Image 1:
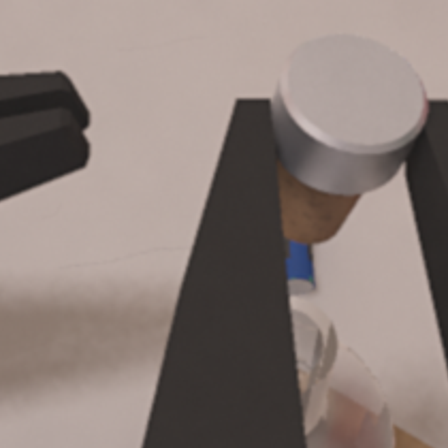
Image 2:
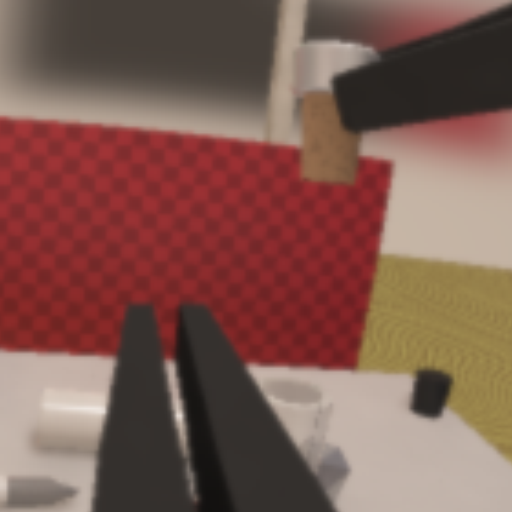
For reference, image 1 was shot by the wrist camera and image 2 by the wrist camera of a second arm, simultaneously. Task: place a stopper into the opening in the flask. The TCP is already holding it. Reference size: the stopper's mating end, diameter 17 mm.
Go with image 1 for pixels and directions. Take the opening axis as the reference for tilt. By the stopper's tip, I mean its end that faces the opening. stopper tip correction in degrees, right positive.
8

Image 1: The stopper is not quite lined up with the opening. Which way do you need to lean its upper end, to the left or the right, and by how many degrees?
To the left, 8°

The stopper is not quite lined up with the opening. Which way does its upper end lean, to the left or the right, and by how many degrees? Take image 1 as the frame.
To the right, 8°

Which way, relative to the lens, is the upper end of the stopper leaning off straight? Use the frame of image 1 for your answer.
Away from the lens

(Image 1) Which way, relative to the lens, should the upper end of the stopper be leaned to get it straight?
Toward the lens

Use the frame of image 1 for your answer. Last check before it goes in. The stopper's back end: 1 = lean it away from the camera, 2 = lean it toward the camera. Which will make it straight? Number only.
2
